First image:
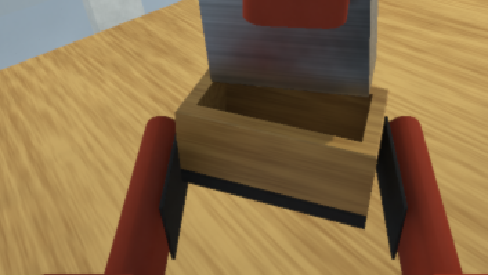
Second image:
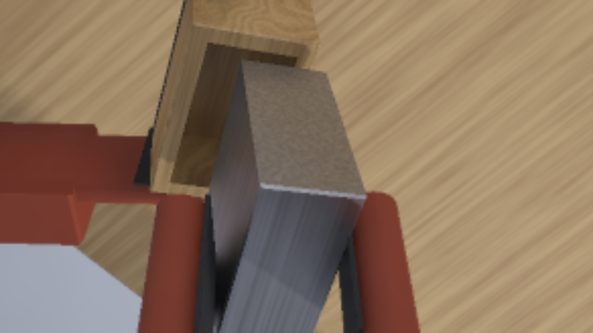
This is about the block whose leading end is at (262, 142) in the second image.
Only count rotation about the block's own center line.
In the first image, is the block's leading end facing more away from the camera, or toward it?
Away
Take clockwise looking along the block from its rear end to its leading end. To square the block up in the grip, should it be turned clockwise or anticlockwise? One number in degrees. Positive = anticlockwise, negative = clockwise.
14
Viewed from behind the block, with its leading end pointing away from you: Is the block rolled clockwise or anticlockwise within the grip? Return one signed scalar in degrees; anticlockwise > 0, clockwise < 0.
-14
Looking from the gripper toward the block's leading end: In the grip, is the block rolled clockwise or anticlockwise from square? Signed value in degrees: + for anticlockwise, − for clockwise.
-14
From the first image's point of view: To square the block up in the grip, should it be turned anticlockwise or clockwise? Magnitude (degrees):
14 deg anticlockwise
